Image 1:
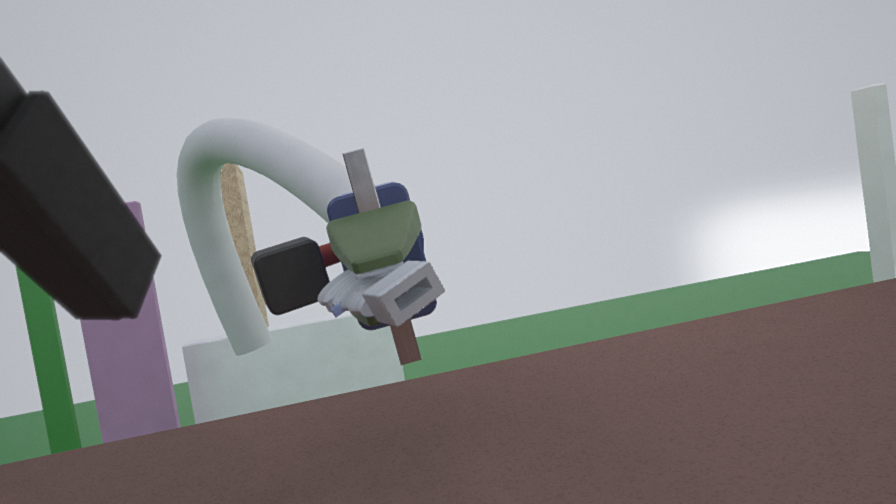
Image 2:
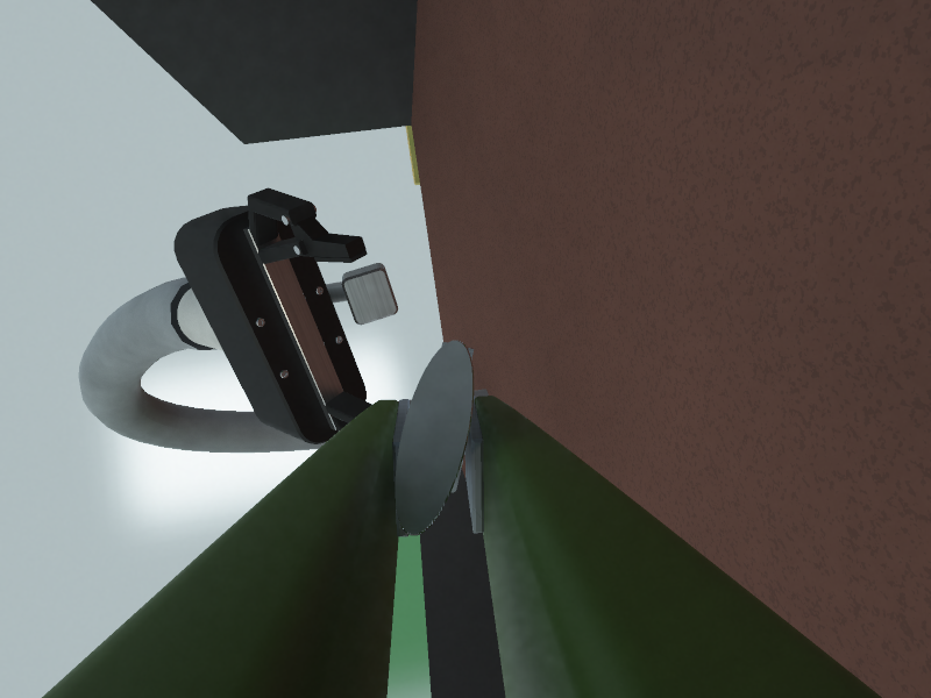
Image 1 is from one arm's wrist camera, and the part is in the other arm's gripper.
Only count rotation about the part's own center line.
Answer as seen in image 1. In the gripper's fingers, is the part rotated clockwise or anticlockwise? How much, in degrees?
15.6° anticlockwise
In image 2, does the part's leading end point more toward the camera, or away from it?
Away
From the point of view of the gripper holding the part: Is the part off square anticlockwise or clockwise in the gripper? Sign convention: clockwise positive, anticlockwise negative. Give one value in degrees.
15.6
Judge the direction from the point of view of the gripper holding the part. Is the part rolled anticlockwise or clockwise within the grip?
Clockwise
